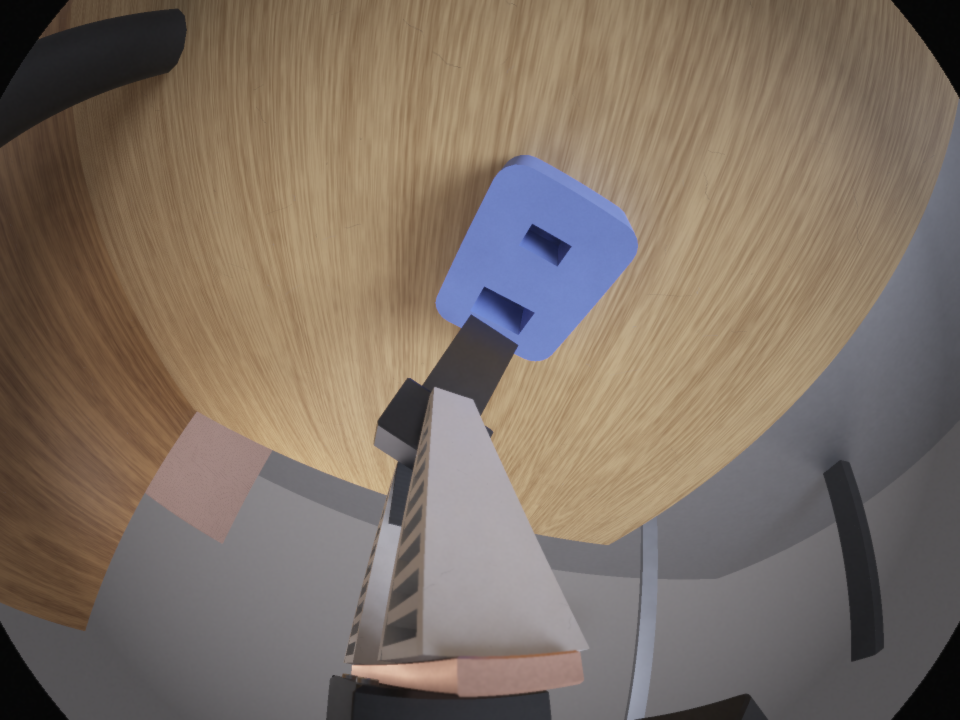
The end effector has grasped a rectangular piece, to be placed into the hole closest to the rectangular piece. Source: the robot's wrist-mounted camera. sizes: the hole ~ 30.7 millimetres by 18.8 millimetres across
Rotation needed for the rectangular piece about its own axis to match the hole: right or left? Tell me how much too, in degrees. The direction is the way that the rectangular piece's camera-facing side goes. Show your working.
Across its tip, its midline runs from (466, 322) to (512, 352)
Matched to the hole, that would run from (466, 322) to (512, 352)
So it's rolled about 0°
Answer: 0°
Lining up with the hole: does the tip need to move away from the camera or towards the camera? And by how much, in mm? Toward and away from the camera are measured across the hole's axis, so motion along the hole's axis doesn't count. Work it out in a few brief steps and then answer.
Tip at (489, 337), hole at (502, 311)
Gap along the axis ≈ 24.4 mm
Pushed straight in, it lands at (497, 309)
Its miss has a component of 1.4 px towards the camera
Scale that way ≈ 1.47 px/mm
Offset = 1.4 / 1.47 = 1.0 mm
Answer: 1.0 mm away
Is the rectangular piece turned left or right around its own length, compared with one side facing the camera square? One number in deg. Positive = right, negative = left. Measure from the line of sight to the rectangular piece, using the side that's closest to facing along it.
+3
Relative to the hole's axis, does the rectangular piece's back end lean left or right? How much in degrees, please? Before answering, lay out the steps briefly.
Tip at (489, 337)
50 mm back along its center line: (438, 420)
If it were straight, that would be at (464, 418)
The difference has a component of 25.6 px left
At about 2.48 px/mm, that's 25.6 / 2.48 = 10.3 mm
Its back end leans asin(10.3 / 50) = 12° that way, so its tip points right
Answer: 12° left
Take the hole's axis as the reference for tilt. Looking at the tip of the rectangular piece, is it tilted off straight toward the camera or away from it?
Toward
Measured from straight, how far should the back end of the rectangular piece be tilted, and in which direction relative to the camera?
11°, toward the camera
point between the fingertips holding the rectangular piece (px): (429, 437)
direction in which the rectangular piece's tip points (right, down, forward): [0.43, -0.72, 0.54]
